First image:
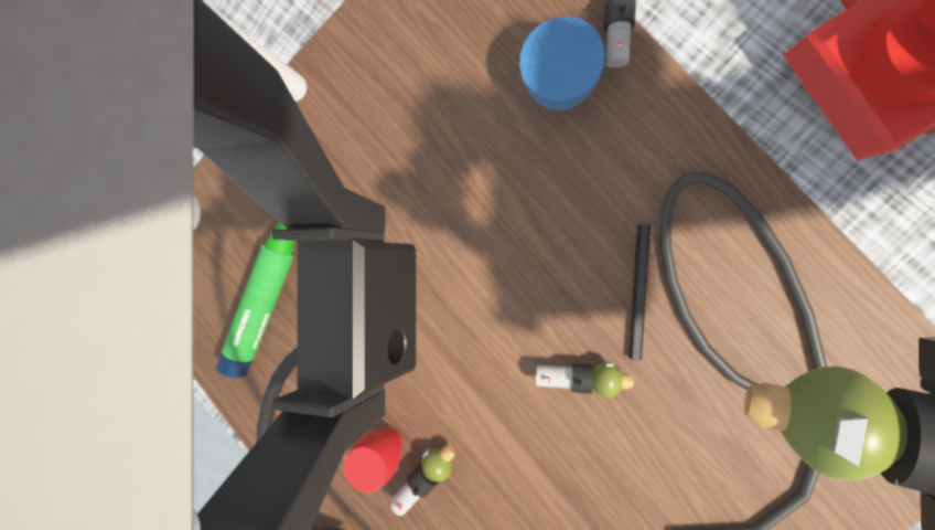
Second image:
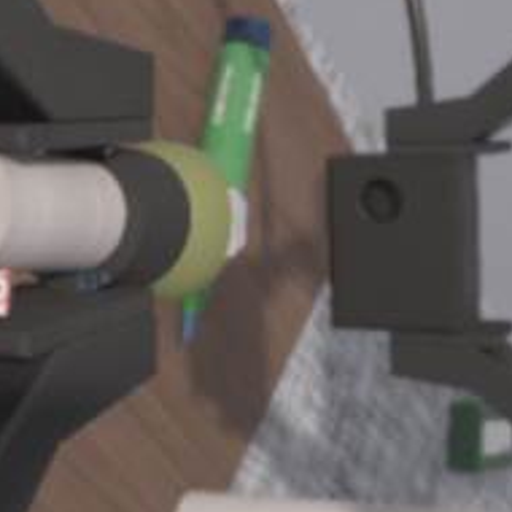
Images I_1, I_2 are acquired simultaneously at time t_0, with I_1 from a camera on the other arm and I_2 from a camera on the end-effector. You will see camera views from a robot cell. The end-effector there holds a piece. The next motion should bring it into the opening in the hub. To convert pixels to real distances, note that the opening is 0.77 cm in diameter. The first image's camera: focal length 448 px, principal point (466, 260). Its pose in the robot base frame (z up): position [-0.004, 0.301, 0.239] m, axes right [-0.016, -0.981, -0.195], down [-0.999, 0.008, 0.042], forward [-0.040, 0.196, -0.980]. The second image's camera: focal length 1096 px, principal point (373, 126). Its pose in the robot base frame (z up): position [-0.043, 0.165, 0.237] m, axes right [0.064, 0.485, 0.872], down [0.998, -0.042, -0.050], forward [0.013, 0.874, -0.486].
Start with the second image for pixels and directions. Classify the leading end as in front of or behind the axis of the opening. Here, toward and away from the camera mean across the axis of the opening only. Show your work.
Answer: The second image: leading end at (210, 224), opening at (380, 200)
The first image: leading end at (747, 400), opening at (397, 346)
Let g be the gap along the axis, d the offset away from the second image's camera, and s the offset downward in the second image
s ≈ -3.5 mm
In the second image it looks 20.2 mm out along the axis: 0.32 g + 0.95 d + 0.03 s = 20.2
In the first image it looks 59.7 mm out along the axis: 0.86 g + 0.44 d - 0.24 s = 59.7
Solving: g = 69.5 mm, d = -2.0 mm
Final answer: In front
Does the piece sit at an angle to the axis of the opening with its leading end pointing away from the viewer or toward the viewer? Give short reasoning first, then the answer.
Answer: Leading end at (210, 224)
30 mm back along its center line: (71, 215)
If it were straight, that would be at (65, 262)
The difference has a component of 16.2 px toward the viewer
At about 9.19 px/mm, that's 16.2 / 9.19 = 1.8 mm
Its back end leans asin(1.8 / 30) = 3° that way, so its leading end points away from the viewer
Final answer: Away
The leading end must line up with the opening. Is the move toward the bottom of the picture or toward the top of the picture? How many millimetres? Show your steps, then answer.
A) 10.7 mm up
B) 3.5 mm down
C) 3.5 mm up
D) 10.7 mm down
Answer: Leading end at (210, 224), opening at (380, 200)
Gap along the axis ≈ 69.3 mm
Pushed straight in, it lands at (385, 179)
Its miss has a component of 19.3 px toward the top of the picture
Scale that way ≈ 5.57 px/mm
Offset = 19.3 / 5.57 = 3.5 mm
Final answer: B
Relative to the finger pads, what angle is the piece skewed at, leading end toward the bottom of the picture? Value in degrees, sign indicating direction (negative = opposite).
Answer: +8
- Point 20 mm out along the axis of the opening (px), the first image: (478, 353)
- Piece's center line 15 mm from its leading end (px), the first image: (858, 426)
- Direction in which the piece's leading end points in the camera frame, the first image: [-0.91, -0.15, 0.39]
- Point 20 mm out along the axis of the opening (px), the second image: (342, 212)
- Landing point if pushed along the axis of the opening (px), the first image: (394, 364)
